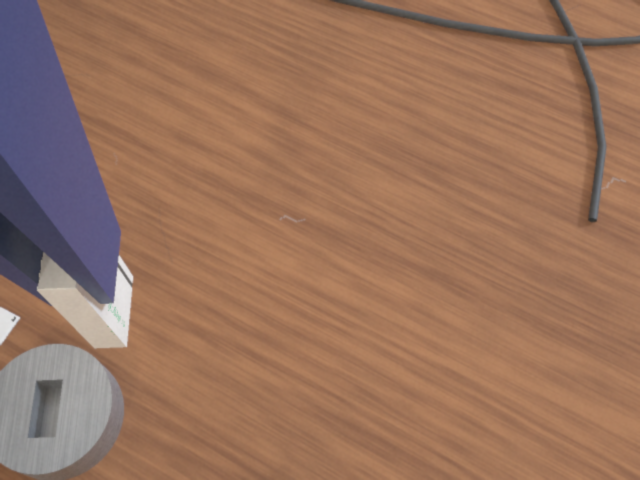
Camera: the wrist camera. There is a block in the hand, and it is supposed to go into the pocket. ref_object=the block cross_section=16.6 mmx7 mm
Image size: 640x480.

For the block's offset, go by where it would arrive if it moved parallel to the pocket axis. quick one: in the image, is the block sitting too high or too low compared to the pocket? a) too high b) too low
a

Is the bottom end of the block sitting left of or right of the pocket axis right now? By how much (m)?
Right, 0.0440 m

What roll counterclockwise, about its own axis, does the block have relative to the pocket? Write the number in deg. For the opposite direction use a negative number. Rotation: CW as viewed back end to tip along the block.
0

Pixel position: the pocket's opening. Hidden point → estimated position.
(45, 408)

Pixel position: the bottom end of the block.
(114, 311)

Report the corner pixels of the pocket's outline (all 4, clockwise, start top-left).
(36, 380), (62, 379), (55, 437), (27, 438)

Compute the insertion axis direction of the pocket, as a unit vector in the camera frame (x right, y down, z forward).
[0.03, 0.44, 0.90]

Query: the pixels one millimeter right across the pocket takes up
3.1

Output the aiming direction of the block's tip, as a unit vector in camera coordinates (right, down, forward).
[0.03, 0.44, 0.90]

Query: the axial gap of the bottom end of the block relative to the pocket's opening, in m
0.0785 m

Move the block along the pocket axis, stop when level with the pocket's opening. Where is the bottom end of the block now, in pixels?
(183, 398)
